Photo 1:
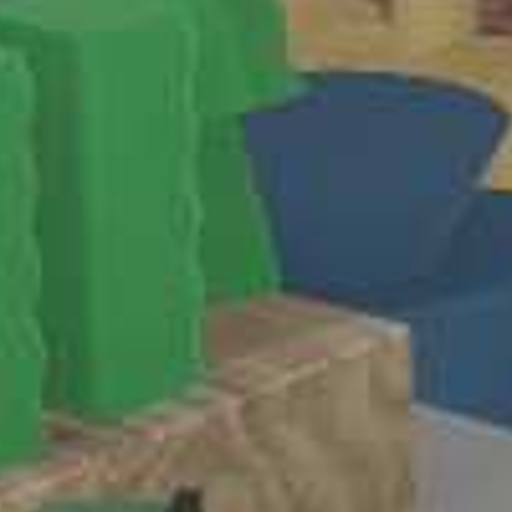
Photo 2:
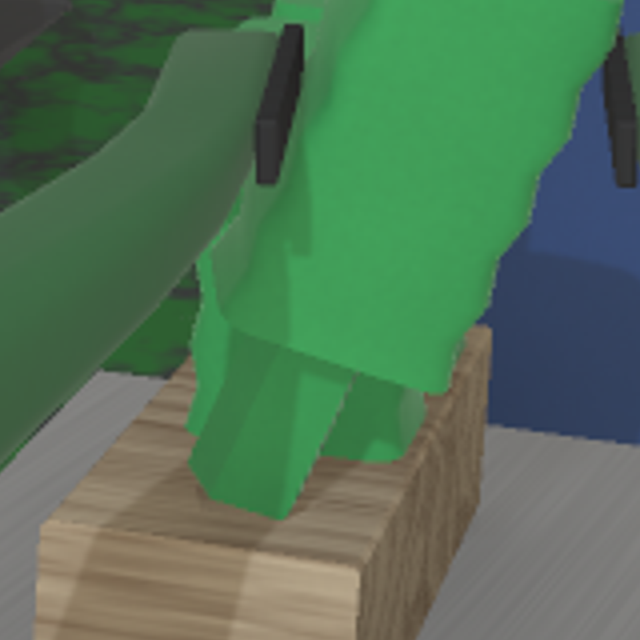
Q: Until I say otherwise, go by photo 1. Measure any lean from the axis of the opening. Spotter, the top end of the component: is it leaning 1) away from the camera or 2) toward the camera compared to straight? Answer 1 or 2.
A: 1

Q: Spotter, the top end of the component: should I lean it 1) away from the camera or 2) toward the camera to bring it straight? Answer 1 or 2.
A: 2

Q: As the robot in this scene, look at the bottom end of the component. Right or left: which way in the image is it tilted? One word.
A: right

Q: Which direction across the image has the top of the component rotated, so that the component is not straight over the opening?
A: Left

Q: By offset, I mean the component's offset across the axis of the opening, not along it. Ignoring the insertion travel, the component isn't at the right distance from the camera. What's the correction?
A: Bring it closer to the camera.

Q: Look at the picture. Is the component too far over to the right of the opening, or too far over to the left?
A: right
